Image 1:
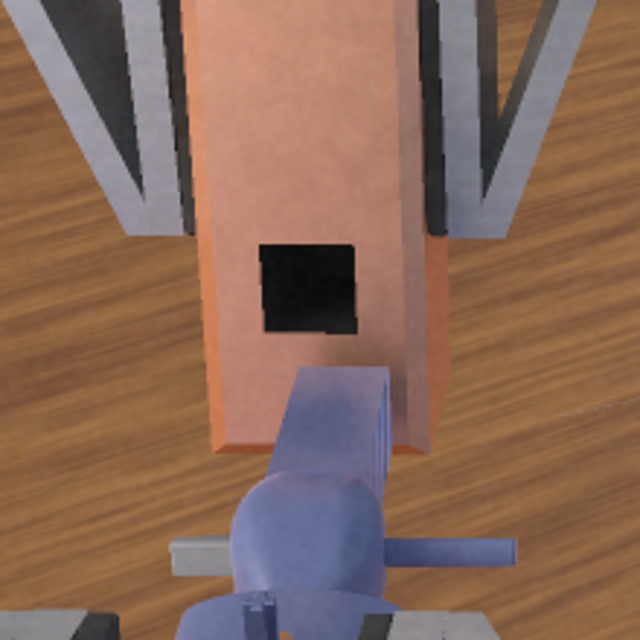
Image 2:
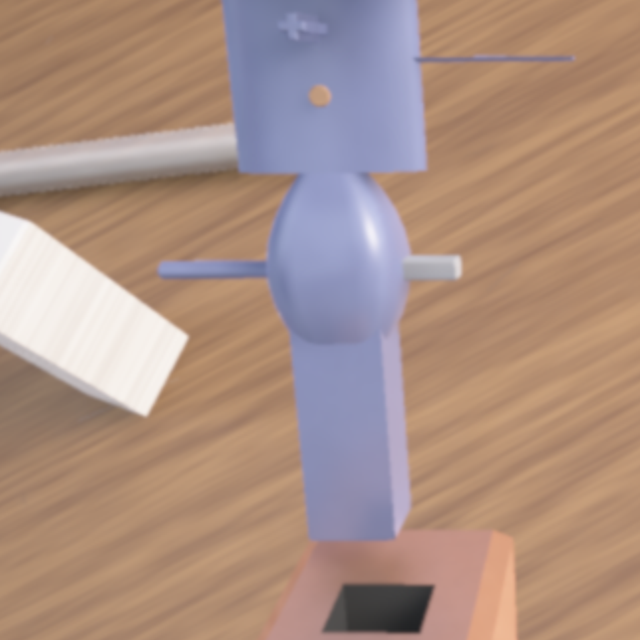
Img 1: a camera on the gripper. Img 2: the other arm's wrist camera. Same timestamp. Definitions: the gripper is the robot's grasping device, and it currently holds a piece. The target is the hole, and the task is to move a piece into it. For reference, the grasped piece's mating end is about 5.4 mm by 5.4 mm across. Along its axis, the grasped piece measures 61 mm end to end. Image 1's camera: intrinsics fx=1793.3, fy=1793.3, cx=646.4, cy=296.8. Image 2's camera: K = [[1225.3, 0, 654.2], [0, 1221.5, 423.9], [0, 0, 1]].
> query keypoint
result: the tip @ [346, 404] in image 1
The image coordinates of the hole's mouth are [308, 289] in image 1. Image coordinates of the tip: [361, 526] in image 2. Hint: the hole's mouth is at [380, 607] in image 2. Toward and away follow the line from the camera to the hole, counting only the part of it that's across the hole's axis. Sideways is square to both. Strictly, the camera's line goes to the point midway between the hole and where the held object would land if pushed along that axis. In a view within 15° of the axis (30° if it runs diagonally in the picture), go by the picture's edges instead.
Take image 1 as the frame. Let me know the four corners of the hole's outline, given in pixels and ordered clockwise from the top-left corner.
[258, 243], [354, 244], [357, 334], [263, 333]
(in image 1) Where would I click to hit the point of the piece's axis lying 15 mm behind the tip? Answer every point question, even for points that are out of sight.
[314, 535]
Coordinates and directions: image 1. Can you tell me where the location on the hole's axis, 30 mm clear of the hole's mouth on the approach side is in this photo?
[200, 496]
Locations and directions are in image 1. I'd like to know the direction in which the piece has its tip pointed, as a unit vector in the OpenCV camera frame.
[-0.04, -0.42, 0.91]
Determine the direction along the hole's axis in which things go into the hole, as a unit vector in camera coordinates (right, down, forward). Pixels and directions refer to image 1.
[-0.01, -0.32, 0.95]
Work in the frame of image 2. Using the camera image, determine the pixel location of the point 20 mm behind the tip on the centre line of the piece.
[336, 215]
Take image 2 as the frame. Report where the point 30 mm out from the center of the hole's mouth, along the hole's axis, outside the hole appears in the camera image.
[340, 99]
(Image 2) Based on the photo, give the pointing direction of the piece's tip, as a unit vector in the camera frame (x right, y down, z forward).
[0.01, 0.96, 0.28]
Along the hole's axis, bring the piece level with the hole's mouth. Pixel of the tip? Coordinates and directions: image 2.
[364, 554]
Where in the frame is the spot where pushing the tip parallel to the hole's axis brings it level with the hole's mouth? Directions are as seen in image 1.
[351, 391]
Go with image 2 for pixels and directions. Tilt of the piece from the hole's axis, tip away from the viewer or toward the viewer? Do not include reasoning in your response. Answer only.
Toward
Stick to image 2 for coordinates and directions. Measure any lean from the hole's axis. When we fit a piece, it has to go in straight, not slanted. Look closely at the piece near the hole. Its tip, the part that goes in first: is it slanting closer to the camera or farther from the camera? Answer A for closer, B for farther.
A
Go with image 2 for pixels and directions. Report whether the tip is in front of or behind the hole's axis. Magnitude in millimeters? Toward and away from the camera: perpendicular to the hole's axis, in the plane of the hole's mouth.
7 mm behind
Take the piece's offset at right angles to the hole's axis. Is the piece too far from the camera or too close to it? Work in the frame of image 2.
Too far from the camera, by 7 mm.
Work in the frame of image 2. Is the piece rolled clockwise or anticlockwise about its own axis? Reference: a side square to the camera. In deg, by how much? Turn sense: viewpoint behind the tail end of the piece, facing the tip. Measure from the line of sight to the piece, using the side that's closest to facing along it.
14 degrees clockwise
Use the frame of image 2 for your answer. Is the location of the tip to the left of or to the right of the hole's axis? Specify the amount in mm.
1 mm left
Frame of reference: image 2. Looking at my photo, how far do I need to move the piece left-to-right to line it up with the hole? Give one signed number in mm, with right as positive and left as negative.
+1 mm
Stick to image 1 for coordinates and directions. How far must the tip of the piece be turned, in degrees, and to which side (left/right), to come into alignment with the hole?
4 degrees, right
